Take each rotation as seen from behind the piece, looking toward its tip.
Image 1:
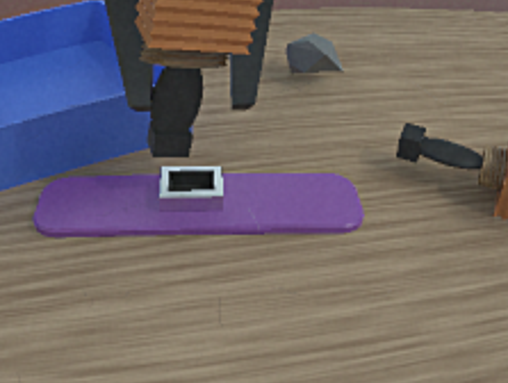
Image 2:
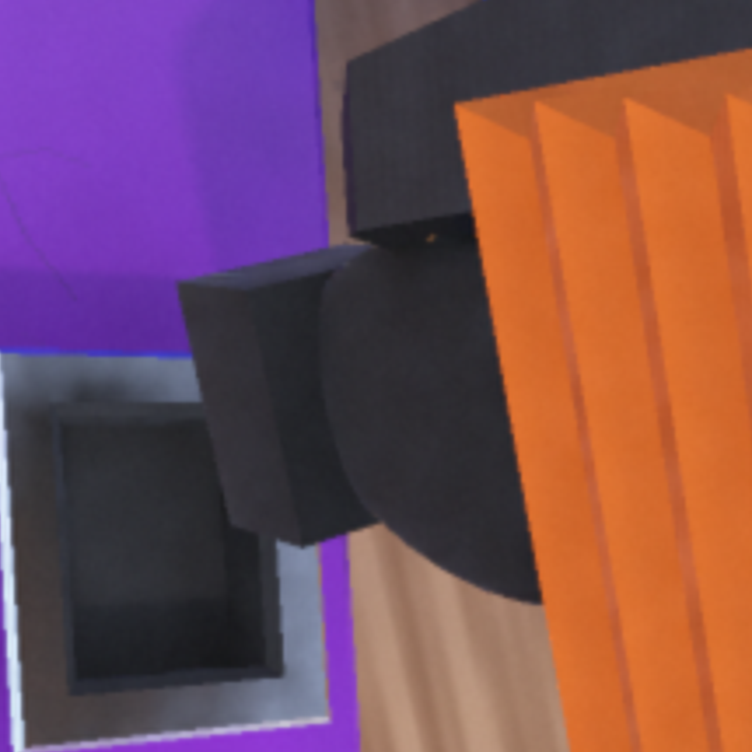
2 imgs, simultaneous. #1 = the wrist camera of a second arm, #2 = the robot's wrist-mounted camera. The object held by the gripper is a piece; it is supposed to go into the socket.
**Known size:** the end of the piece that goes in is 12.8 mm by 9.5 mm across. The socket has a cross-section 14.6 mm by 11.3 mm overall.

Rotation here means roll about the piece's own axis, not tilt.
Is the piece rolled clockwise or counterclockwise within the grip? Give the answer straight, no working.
counterclockwise
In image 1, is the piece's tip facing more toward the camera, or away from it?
away
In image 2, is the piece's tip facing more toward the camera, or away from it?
away
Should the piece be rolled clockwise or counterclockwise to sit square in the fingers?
clockwise
